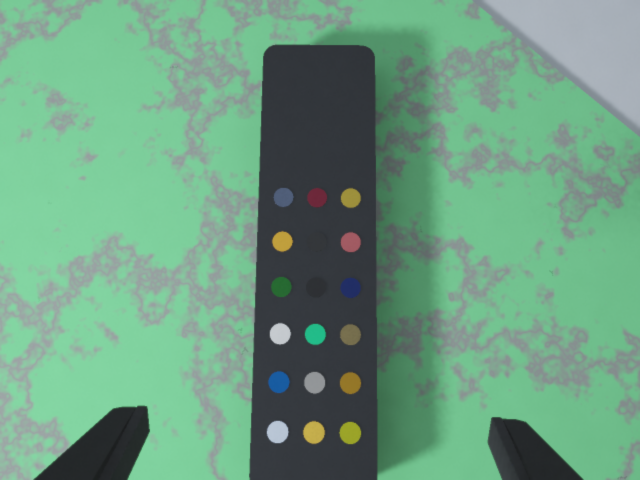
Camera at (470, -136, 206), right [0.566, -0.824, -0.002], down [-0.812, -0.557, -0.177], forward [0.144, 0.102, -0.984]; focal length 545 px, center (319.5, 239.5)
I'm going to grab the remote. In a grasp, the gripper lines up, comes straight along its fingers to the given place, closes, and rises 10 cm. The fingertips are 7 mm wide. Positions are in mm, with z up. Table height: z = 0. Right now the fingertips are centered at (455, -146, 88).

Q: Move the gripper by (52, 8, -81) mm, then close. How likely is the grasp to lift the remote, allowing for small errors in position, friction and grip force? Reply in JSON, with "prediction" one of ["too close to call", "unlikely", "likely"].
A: {"prediction": "unlikely"}

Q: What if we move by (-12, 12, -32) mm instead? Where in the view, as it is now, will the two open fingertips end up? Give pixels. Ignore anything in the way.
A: (122, 412) and (387, 421)

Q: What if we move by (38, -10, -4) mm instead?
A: (294, 296) and (612, 306)
